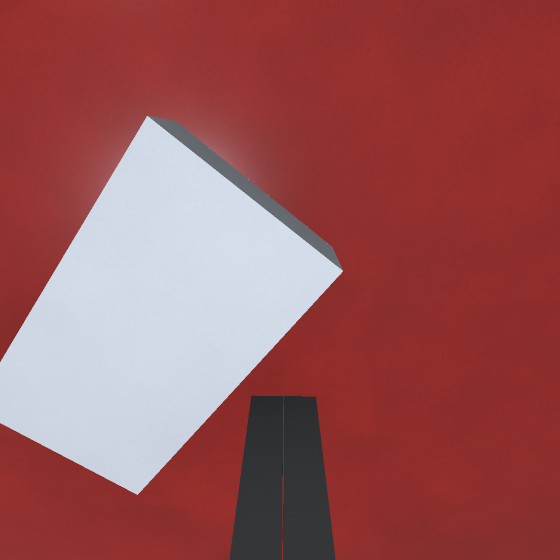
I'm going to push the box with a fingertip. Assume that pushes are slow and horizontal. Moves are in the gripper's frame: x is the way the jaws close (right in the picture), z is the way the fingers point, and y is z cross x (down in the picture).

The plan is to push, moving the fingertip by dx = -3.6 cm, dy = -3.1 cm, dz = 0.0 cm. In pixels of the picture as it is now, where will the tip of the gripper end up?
(160, 336)

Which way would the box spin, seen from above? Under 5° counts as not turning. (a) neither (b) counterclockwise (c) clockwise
a
